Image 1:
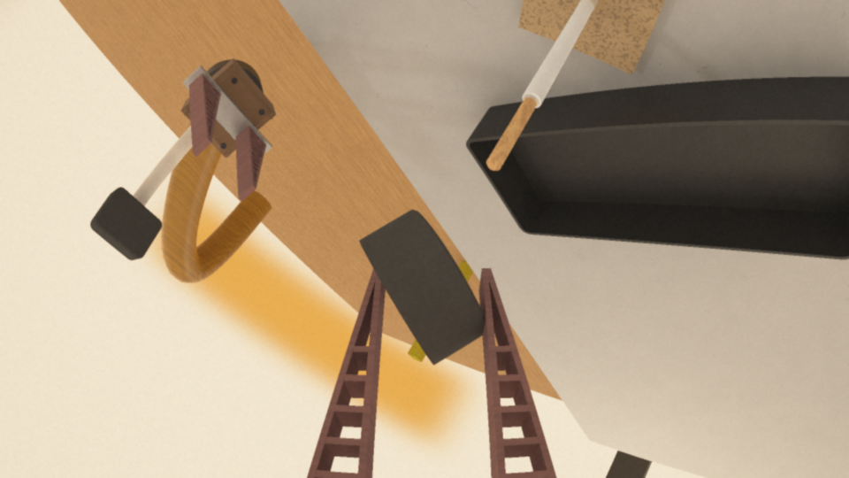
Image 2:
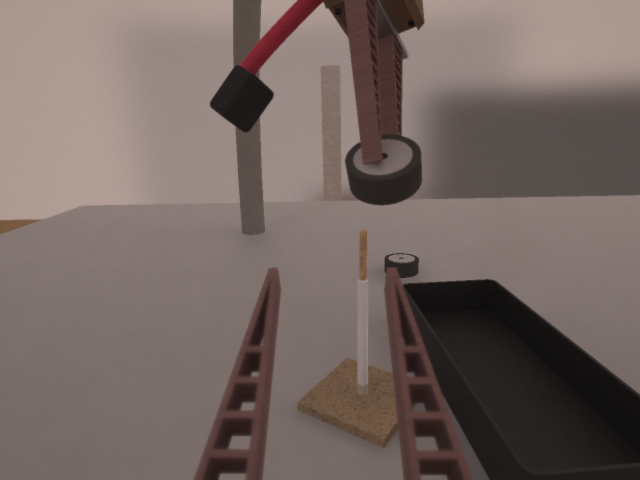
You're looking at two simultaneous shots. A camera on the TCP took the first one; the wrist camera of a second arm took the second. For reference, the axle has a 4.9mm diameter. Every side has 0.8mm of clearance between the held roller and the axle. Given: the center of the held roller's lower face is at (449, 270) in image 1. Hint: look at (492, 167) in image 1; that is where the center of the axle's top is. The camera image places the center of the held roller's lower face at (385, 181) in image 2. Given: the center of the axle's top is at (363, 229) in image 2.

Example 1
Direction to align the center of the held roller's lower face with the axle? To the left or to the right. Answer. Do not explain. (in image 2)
left
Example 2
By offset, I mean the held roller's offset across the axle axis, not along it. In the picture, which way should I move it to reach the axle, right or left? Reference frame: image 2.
left
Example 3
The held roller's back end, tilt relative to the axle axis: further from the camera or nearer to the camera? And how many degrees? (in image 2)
31° nearer
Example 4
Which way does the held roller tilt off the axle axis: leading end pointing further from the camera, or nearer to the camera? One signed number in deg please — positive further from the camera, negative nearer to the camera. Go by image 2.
31
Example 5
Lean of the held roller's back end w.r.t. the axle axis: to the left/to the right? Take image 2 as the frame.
left
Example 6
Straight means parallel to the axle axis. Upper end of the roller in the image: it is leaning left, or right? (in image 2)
left
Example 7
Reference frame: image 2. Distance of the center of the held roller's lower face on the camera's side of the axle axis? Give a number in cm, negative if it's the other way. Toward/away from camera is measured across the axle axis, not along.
0.4
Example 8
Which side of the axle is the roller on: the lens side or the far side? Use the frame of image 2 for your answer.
the lens side
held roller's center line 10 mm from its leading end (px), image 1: (422, 287)
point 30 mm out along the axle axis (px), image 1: (447, 241)
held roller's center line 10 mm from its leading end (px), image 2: (383, 169)
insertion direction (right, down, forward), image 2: [0.02, 0.96, 0.27]
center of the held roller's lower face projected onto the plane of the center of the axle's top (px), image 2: (384, 231)
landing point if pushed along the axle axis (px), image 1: (493, 194)
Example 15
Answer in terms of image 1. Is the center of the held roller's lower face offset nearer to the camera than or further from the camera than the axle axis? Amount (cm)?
1.4 cm further
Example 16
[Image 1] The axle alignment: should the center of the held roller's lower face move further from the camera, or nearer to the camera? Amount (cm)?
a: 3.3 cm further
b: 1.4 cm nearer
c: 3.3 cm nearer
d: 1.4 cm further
b
